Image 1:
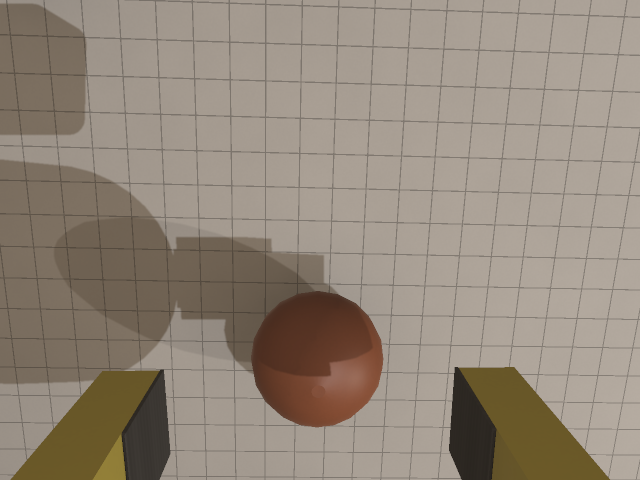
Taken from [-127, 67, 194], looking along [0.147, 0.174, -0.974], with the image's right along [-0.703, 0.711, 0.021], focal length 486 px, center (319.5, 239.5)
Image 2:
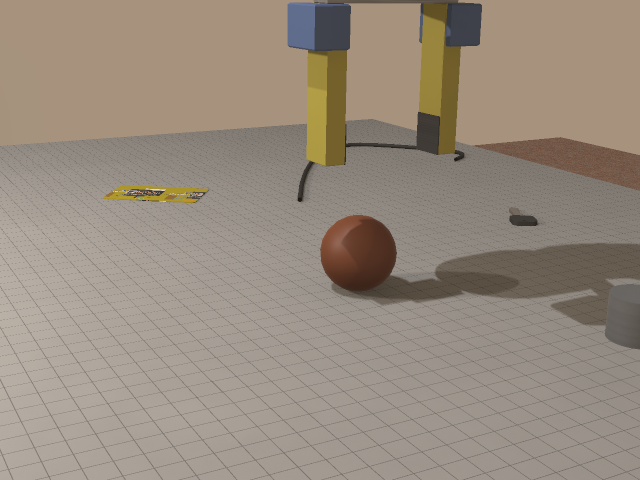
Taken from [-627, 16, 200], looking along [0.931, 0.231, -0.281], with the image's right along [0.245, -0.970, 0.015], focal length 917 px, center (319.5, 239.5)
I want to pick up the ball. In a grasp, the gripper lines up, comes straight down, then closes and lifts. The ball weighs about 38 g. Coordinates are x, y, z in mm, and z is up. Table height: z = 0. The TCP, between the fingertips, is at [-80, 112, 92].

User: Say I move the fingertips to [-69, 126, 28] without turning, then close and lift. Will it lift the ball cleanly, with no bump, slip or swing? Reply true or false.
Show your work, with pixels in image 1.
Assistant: Open fingertips: [224, 355] and [404, 353]
Their height above the table: 28 mm
Way in: clear.
The fingers overlap it by 22 mm from their tips.
Width at the pads: 48 mm
Once gripped, the pads press on it about 10° from head-on.
Weight: about 38 g
Center of mass: [317, 356], 2 mm horizontally from the middle of where it's gripped
The pads can hold that.
Answer: true
